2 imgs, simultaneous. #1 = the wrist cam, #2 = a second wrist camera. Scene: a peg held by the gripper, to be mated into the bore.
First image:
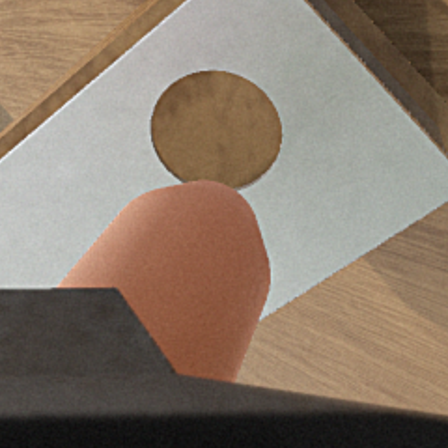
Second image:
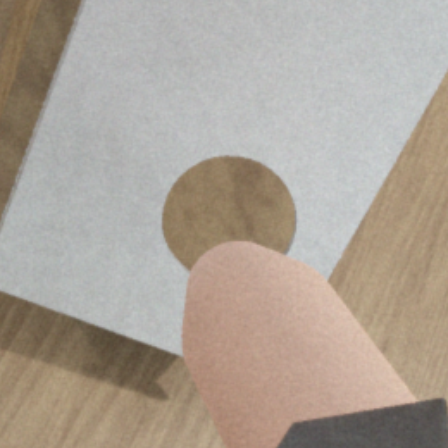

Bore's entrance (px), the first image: x=214, y=132
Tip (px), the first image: x=209, y=226
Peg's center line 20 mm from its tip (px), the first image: x=178, y=277
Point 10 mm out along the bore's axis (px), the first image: x=208, y=150
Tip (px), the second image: x=235, y=288
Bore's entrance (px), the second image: x=230, y=223
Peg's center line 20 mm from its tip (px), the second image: x=271, y=348
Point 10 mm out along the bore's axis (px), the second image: x=239, y=246
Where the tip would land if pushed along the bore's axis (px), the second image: x=205, y=207
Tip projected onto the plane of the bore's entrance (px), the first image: x=230, y=156
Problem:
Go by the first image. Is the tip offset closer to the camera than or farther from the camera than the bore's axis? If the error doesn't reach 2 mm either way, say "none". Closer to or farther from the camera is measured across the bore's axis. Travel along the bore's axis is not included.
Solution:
Farther
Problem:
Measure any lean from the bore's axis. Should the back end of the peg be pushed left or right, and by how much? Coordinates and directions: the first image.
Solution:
Right, 6°
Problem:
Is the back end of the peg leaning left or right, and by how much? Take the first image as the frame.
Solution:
Left, 6°
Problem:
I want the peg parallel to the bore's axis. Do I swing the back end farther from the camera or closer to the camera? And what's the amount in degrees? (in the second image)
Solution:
2 degrees closer
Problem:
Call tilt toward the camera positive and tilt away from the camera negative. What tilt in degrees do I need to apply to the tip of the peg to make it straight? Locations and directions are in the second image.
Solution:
-2°
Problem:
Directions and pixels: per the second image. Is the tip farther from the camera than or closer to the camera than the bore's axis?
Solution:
Closer
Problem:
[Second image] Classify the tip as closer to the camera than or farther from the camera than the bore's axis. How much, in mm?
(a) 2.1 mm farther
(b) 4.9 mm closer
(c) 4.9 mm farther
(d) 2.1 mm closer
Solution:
b
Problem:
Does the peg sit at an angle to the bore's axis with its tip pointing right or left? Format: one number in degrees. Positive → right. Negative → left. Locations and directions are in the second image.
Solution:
-6
